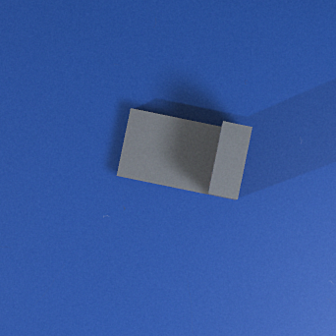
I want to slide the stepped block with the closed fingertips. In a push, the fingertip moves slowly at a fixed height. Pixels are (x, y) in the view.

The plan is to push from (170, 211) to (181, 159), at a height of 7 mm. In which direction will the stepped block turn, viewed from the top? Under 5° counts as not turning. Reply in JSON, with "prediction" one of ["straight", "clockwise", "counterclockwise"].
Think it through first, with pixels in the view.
In the view, it goes mostly up.
The center of mass is at (203, 157).
The push's line passes left of the center of mass.
Pushing up, left of the center of mass, turns it clockwise.
Answer: {"prediction": "clockwise"}
